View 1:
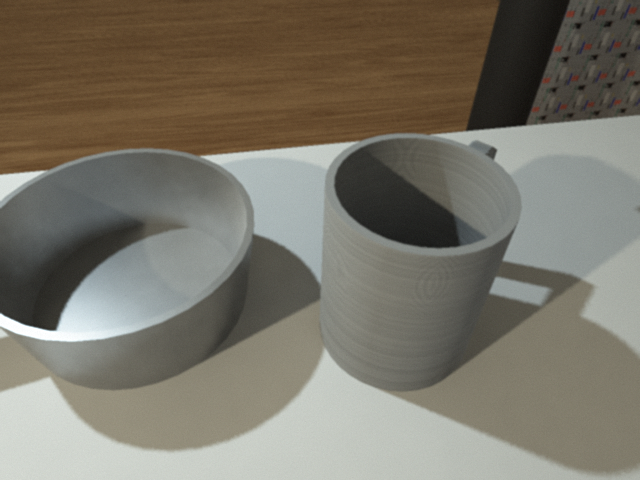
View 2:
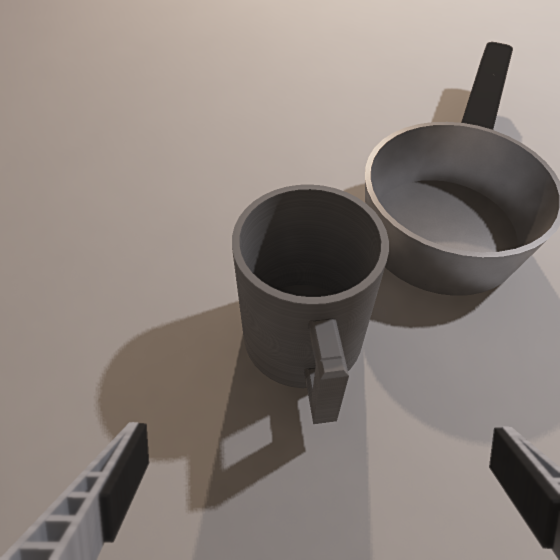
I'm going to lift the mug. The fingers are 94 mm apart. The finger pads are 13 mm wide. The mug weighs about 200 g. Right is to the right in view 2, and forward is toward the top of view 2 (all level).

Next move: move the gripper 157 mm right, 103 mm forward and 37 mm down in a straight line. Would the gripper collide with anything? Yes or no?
No
